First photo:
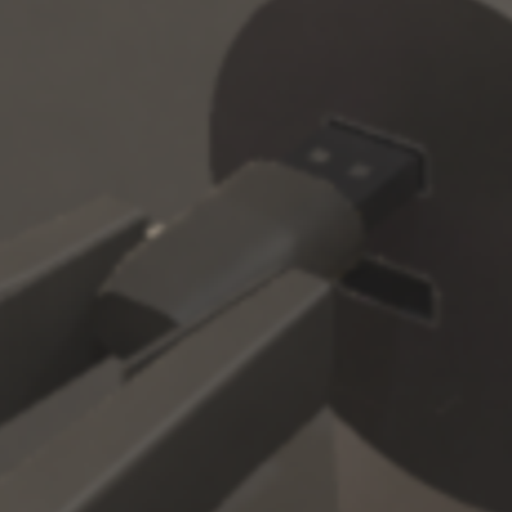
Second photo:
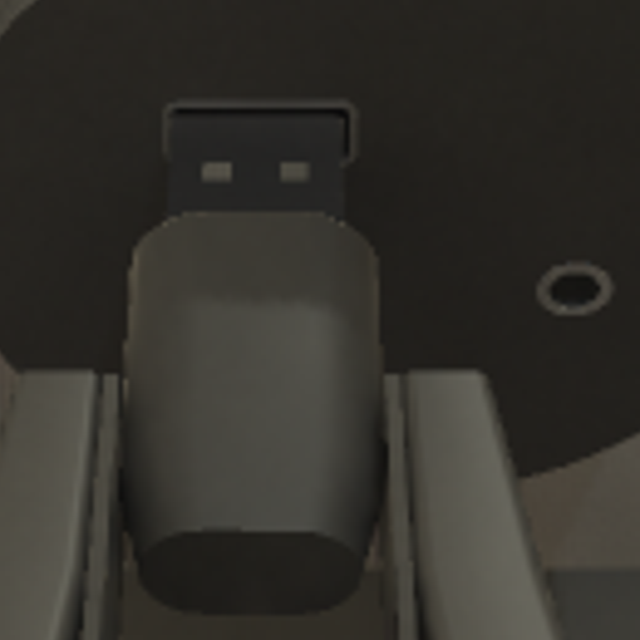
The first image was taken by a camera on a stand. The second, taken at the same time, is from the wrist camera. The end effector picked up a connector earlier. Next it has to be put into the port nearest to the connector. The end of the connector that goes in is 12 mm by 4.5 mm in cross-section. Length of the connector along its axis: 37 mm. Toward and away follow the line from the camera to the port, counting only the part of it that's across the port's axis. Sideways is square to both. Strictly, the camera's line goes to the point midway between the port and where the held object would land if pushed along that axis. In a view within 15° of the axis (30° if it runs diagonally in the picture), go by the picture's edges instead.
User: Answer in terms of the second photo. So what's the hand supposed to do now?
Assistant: It's lined up and straight, so slide it straight in.
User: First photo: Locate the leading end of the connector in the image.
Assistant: (373,156)
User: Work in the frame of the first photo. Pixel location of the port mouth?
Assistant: (376,155)
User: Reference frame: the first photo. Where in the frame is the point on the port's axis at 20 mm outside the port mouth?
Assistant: (259,248)
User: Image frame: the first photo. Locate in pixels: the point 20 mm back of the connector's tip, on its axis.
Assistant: (255,249)
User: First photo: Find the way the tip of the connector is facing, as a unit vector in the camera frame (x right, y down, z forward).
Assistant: [0.62, -0.34, 0.71]
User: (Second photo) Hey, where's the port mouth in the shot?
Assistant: (260,134)
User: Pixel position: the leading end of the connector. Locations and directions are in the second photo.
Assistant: (256,137)
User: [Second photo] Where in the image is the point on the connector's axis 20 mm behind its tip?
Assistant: (253,351)
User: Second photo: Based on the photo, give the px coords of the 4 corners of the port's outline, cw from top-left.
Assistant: (170,107), (350,107), (348,160), (172,160)
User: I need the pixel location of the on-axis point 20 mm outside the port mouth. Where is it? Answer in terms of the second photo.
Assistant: (259,347)
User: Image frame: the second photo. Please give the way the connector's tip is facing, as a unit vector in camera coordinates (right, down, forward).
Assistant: [0.01, -0.63, 0.77]
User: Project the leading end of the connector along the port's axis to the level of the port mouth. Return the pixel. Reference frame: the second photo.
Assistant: (256,135)
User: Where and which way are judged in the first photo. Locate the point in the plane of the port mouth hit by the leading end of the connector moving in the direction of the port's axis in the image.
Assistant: (374,155)
